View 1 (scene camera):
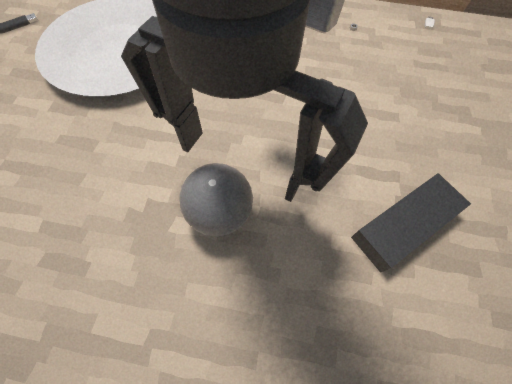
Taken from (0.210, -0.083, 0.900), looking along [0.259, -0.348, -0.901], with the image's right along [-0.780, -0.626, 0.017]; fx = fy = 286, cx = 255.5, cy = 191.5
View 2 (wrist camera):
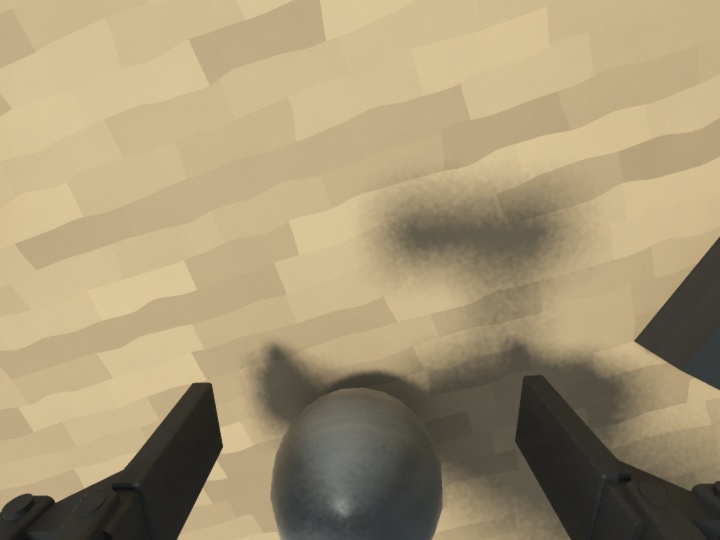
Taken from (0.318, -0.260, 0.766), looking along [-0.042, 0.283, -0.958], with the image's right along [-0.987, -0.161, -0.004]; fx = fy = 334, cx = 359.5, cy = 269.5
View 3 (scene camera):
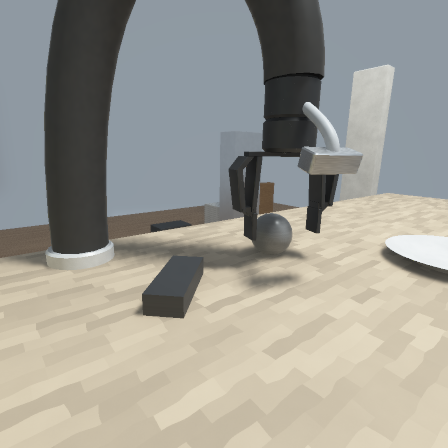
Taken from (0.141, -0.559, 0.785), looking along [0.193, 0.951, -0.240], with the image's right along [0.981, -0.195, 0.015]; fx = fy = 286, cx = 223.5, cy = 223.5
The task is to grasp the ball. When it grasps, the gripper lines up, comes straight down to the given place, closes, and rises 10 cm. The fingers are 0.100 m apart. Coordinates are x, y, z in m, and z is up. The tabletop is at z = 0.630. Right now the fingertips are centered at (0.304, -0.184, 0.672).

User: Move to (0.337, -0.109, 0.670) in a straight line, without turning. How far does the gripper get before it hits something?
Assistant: About 0.041 m
